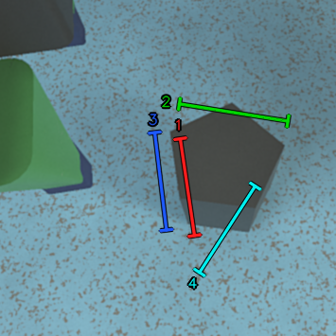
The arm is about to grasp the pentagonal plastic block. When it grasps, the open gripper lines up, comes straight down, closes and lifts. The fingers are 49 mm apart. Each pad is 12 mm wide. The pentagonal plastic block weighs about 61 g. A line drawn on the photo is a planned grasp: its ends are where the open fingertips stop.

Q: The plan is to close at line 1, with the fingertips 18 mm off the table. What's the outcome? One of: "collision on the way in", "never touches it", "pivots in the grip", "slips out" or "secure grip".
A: secure grip
